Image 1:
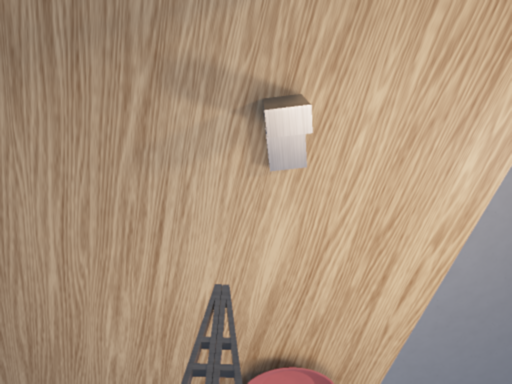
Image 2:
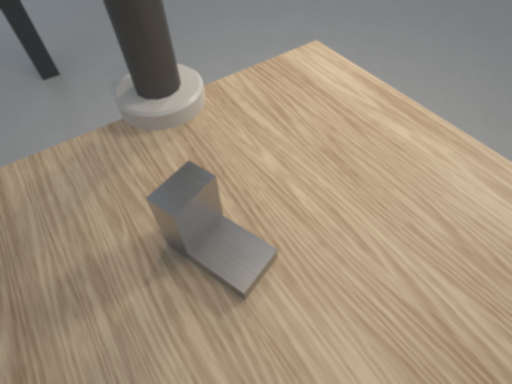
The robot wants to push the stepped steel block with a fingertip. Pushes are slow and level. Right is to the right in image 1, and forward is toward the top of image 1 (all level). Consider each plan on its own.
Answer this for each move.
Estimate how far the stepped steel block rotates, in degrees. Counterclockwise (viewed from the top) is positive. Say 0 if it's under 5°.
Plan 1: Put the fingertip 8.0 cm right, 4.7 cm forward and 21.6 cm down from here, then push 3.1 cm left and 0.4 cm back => 31
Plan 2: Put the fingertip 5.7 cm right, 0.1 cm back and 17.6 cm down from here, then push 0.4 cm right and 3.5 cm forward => 25
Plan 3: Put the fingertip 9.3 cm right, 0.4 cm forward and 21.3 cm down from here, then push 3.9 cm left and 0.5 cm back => -25
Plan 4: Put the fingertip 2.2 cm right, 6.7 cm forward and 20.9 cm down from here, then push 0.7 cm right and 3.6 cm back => 15
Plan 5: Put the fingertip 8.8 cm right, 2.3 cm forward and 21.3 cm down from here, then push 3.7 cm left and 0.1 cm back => 0
